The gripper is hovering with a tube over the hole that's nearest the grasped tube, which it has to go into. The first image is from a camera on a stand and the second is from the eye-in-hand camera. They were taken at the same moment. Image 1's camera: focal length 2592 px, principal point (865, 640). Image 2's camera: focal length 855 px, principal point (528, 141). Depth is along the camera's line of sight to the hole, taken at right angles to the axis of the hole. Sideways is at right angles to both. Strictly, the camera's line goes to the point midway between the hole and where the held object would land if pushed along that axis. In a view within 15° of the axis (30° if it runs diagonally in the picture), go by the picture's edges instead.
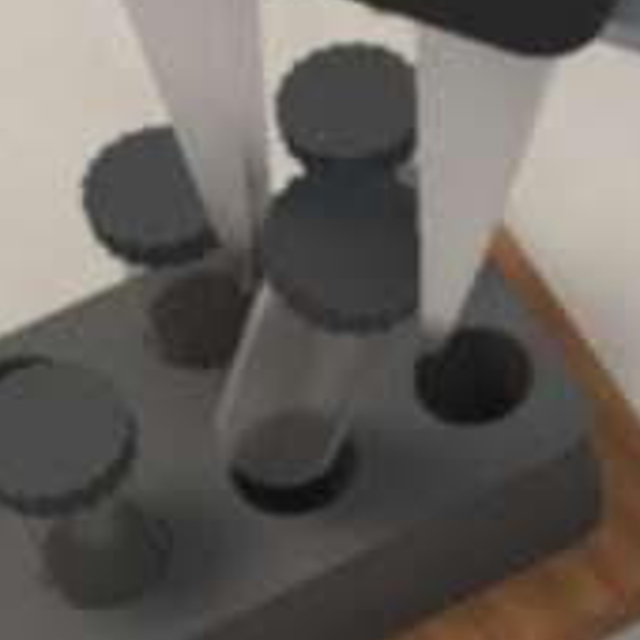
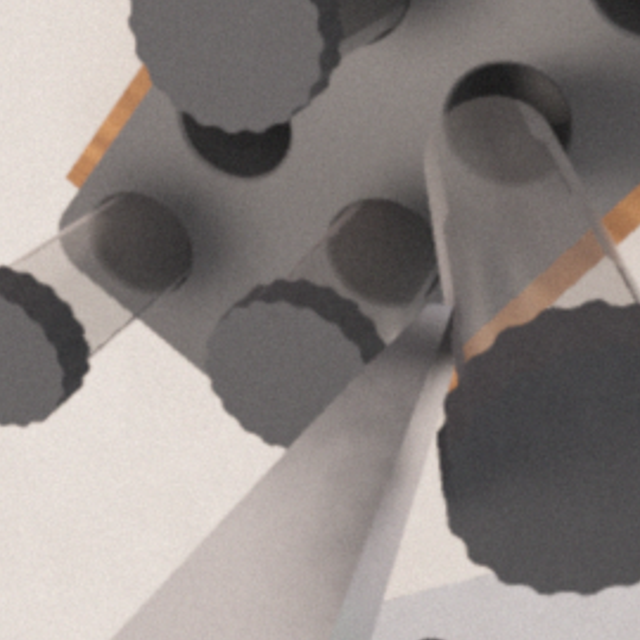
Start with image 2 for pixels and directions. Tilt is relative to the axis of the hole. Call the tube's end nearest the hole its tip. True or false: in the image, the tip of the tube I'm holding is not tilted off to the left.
False
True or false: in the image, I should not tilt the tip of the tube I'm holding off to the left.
True
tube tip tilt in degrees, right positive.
-21
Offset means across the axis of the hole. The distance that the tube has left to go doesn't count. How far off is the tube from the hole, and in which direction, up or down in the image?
2 mm down
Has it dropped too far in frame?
Yes
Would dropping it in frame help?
No
